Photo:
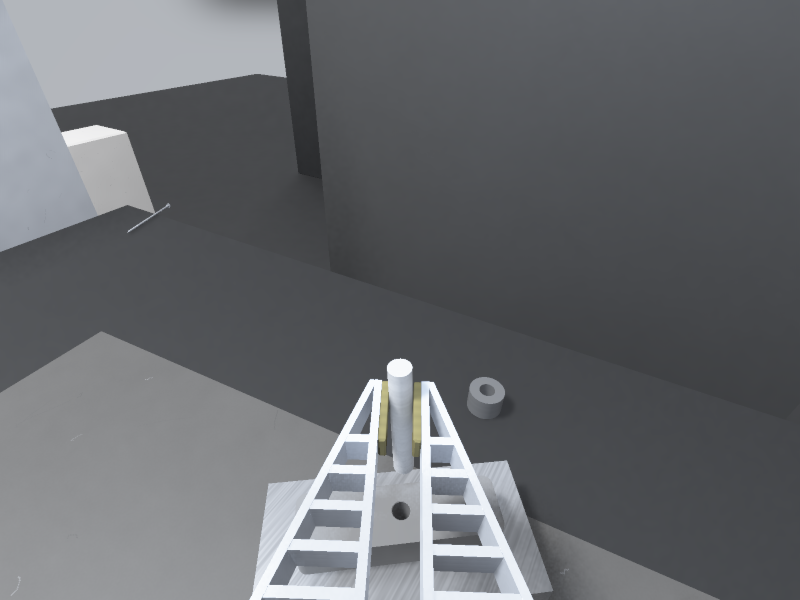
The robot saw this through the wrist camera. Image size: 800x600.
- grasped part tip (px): (403, 464)
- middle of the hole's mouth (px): (401, 510)
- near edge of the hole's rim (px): (400, 519)
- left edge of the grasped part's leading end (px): (393, 464)
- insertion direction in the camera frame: [-0.03, 0.80, 0.60]
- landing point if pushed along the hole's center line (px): (401, 513)
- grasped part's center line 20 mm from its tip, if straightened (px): (405, 424)
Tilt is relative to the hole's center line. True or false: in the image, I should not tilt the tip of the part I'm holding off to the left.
False
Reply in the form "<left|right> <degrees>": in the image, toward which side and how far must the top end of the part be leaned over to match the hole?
right 3
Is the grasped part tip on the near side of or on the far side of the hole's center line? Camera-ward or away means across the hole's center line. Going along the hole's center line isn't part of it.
near side
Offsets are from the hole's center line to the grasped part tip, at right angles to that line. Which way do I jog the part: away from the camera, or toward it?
away
